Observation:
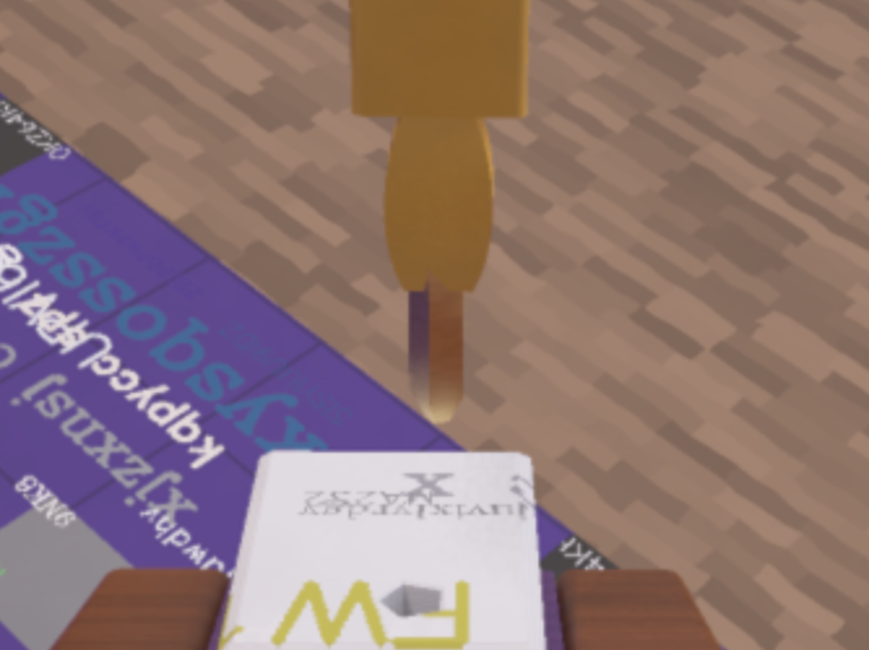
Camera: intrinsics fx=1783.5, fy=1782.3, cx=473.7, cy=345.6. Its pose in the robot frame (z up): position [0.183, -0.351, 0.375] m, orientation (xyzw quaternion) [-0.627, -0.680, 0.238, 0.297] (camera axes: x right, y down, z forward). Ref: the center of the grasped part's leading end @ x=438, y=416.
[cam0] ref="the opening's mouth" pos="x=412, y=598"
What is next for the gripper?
Swing the grasped part's back end 4° away from the viewer, pivoting on its tip. Move the grasped part 1.7 mm to the left and 3.0 mm toward the viewer. Then slide it straight in.

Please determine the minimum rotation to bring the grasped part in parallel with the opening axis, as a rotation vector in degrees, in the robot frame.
[0, -4, 0]

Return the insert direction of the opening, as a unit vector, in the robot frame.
[0.36, 0.11, -0.93]

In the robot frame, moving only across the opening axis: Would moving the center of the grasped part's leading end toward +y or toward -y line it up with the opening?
-y
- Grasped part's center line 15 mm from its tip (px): x=439, y=200
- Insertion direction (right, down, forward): [-0.01, 0.91, 0.41]
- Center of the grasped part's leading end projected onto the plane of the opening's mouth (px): x=439, y=573
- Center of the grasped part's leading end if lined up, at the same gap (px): x=411, y=438
